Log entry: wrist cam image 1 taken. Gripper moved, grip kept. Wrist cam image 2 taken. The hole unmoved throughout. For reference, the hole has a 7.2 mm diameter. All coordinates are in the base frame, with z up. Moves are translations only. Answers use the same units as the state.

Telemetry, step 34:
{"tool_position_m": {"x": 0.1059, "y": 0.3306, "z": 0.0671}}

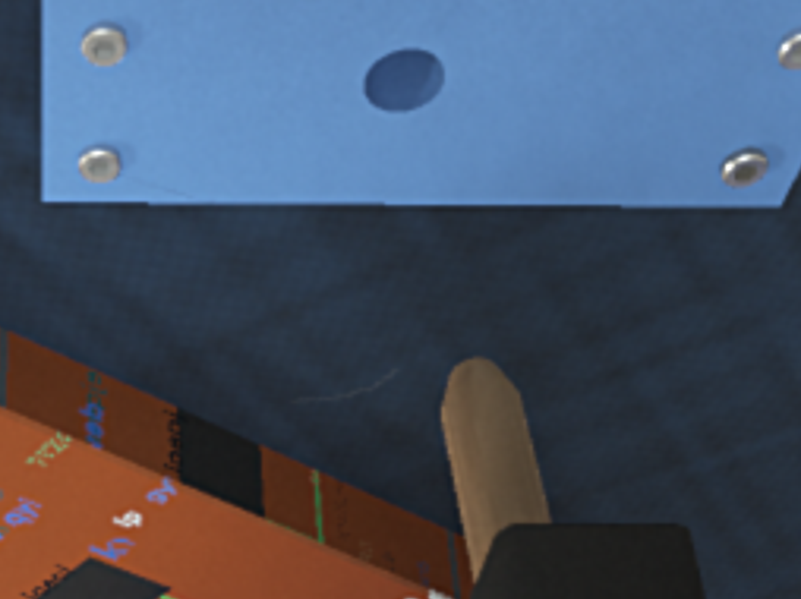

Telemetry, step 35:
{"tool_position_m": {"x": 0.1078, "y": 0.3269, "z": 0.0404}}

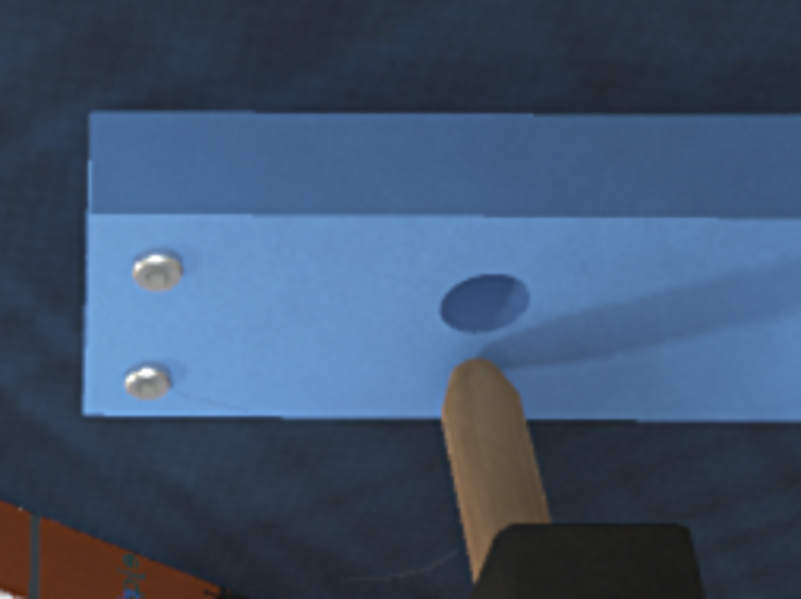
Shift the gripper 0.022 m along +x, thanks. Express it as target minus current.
{"x": 0.0220, "y": 0.0000, "z": 0.0000}
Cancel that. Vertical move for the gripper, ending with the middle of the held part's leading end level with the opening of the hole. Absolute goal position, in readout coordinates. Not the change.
{"x": 0.1078, "y": 0.3269, "z": 0.0387}
